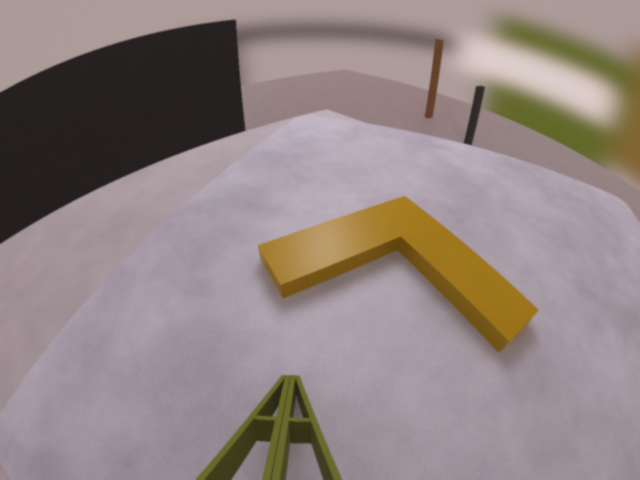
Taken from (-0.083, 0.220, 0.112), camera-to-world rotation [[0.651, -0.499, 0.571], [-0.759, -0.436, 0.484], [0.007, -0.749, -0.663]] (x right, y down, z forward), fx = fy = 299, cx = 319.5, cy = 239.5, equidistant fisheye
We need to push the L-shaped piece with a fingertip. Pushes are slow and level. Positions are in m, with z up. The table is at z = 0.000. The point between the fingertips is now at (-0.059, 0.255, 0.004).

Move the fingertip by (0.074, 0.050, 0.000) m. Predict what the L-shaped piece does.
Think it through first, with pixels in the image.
The push goes from (290, 383) to (318, 230).
In the image, it goes mostly up.
The center of mass is at (403, 256).
The push's line passes left of the center of mass.
Pushing up, left of the center of mass, turns it clockwise.
Answer: It slides, and turns clockwise by about 25° (seen from above).
